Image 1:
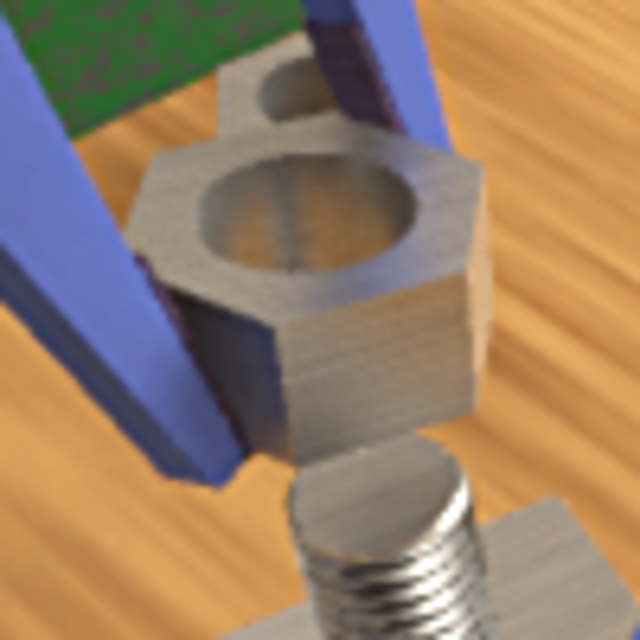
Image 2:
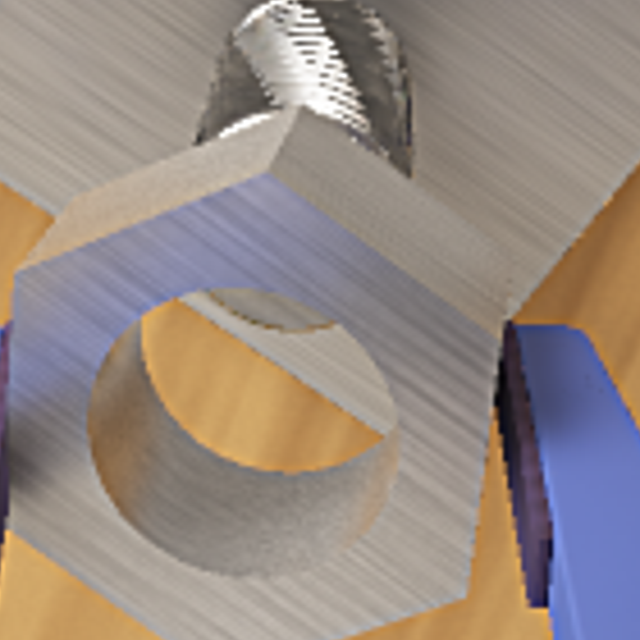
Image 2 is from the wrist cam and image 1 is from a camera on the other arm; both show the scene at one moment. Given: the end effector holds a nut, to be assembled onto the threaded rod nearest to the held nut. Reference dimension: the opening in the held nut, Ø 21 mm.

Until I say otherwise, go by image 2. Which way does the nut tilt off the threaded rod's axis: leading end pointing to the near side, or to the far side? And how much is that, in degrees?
0.8° to the far side
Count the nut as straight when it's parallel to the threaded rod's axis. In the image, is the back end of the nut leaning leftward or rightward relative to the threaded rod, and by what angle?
Leftward, 5.8°
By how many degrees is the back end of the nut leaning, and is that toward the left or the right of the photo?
5.8°, toward the left.
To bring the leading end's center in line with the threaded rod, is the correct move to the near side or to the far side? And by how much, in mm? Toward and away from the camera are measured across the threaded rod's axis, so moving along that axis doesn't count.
2.3 mm to the near side
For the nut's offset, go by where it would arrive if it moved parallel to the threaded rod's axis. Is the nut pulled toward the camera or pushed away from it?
pushed
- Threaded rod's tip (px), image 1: (375,489)
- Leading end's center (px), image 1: (325,353)
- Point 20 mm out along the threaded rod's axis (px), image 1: (342,349)
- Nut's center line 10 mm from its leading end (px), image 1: (314,271)
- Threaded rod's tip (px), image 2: (294,225)
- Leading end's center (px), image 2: (280,342)
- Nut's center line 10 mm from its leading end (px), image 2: (259,395)
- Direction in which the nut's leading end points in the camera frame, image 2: [0.16, -0.33, 0.93]
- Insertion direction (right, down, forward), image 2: [0.06, -0.35, 0.93]
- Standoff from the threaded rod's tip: 18.6 mm
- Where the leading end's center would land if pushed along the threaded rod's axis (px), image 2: (293,252)
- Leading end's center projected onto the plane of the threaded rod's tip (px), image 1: (357,482)
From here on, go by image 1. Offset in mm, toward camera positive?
-1.6 mm
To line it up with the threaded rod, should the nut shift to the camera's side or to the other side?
the camera's side
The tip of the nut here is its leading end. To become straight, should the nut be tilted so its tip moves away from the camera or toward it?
It should be tilted so its tip moves away from the camera.
